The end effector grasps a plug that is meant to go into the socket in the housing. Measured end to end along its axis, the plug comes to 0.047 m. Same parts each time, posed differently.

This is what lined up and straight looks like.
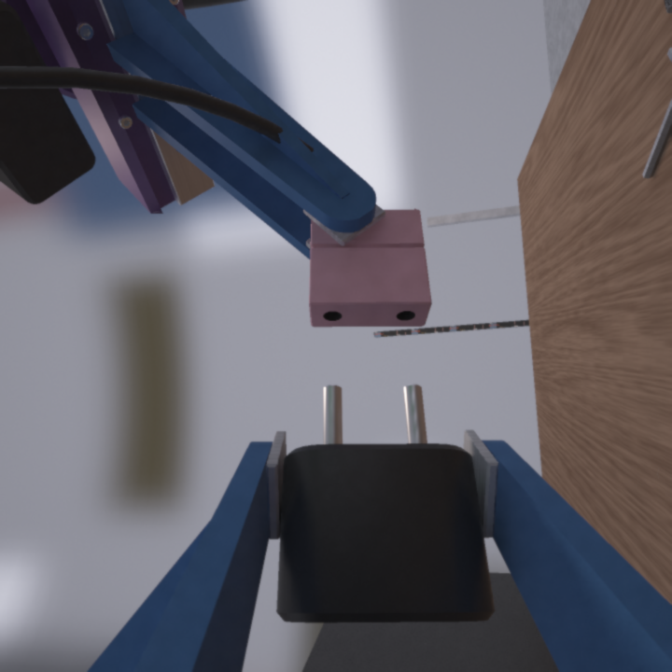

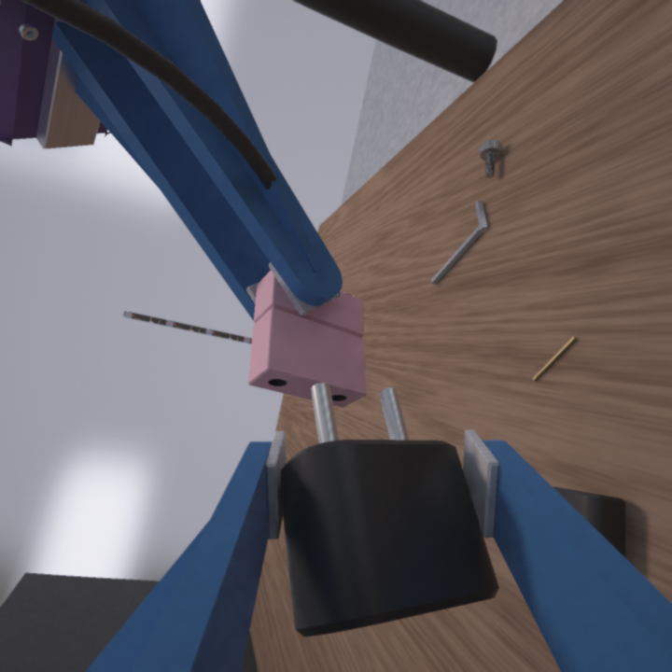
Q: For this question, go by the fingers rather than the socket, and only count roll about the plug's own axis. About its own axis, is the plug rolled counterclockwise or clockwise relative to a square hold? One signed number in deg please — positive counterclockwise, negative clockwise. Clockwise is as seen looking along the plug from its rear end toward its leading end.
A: -28
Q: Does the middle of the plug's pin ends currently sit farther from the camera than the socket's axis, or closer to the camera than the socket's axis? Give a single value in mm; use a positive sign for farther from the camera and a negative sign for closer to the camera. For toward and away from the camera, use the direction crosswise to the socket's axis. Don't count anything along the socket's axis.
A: -12.8
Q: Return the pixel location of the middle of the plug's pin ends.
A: [355, 388]
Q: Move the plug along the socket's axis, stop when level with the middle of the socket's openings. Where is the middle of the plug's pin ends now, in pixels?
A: [354, 370]

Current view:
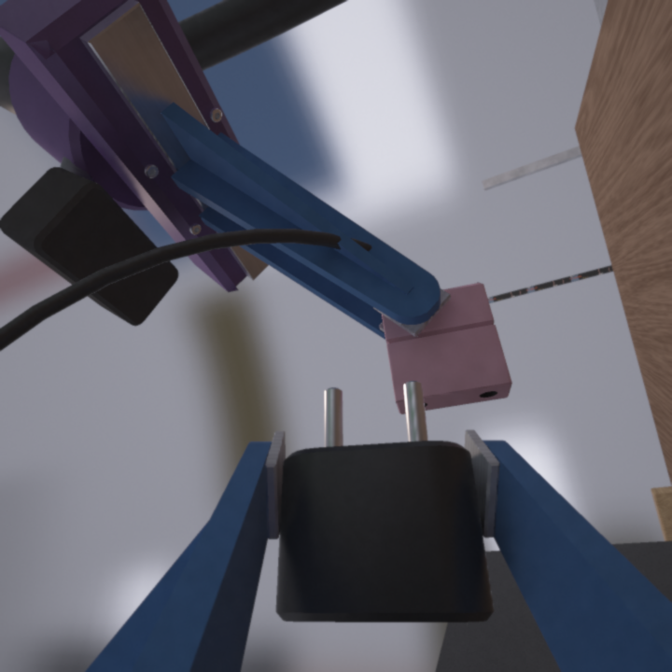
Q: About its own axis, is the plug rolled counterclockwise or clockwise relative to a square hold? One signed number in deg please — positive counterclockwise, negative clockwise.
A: +12
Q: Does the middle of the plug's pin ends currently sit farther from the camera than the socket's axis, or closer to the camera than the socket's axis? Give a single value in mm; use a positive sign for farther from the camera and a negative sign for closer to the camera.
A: -22.4
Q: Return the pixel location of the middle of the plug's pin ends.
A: [372, 386]
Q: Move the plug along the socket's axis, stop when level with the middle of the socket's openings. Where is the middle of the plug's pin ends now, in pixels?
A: [372, 382]

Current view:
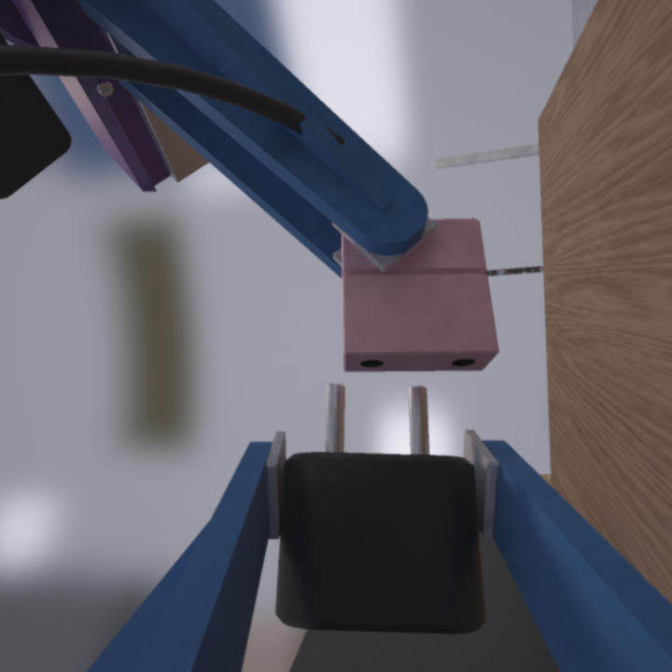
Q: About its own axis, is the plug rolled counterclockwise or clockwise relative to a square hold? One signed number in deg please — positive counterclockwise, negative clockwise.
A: 0
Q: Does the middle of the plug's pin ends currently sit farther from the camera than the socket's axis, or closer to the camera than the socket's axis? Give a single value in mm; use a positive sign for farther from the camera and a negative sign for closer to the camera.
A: +12.2
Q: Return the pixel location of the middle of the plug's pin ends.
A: [376, 386]
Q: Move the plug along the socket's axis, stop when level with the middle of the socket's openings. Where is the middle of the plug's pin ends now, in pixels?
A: [376, 382]

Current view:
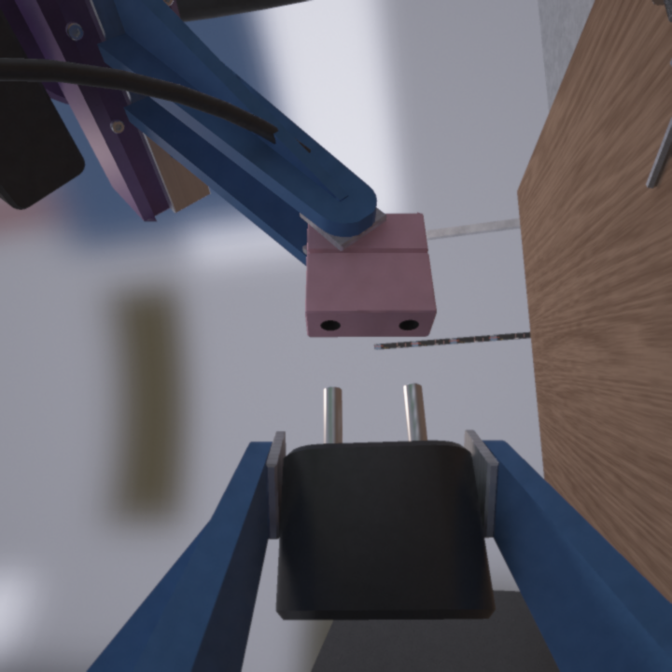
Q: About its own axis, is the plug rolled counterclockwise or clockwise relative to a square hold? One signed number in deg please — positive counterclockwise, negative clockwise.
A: +5
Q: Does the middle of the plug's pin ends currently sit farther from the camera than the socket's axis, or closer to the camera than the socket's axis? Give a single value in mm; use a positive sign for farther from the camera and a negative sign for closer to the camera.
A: +6.6
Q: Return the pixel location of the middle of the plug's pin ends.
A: [372, 387]
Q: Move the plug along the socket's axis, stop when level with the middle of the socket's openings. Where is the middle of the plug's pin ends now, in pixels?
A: [370, 339]

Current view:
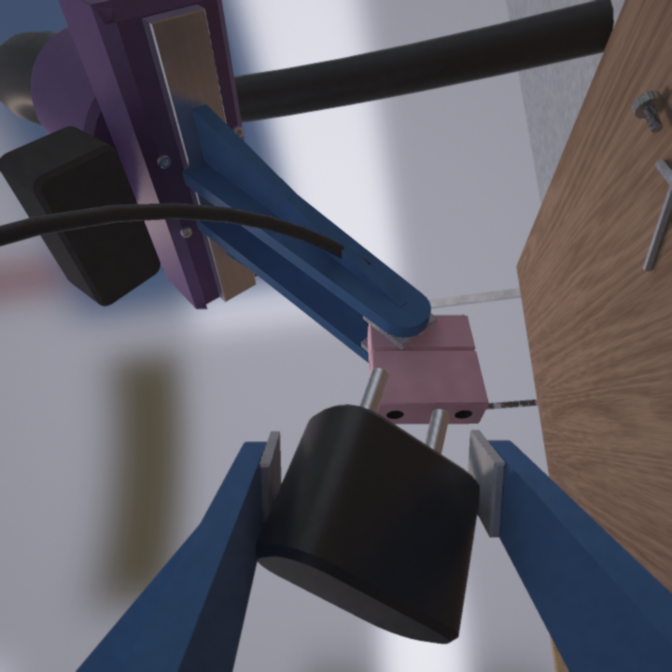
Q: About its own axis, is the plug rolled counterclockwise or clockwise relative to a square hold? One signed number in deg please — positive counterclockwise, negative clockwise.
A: -31
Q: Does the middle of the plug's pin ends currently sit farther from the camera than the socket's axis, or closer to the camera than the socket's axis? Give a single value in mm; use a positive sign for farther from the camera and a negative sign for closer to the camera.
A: -18.7
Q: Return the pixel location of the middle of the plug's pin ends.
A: [411, 392]
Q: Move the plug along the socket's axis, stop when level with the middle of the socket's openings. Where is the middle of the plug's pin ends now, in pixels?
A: [410, 379]

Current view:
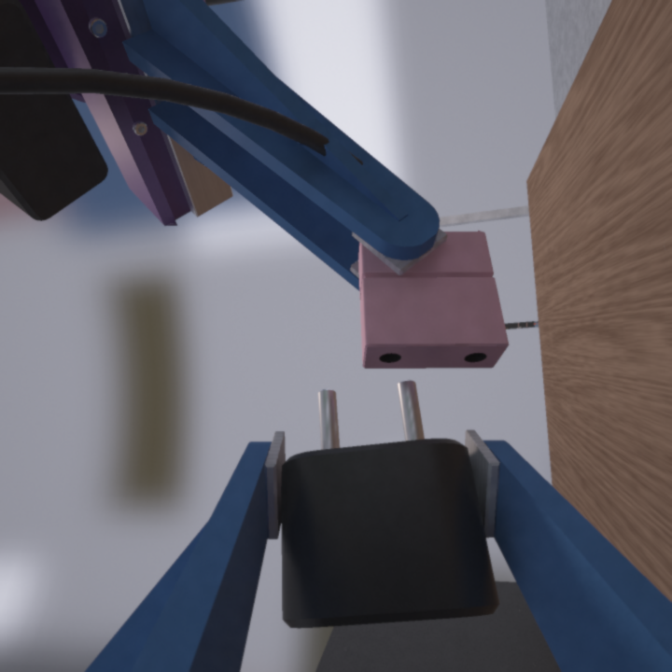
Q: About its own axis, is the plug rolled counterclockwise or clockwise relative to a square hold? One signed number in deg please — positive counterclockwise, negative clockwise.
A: +8
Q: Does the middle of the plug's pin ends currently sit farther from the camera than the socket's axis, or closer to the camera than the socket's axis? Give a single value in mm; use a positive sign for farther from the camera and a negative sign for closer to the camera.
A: +7.7
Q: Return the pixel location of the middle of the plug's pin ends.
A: [366, 386]
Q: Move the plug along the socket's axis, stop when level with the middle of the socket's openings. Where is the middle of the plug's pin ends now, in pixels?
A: [365, 376]
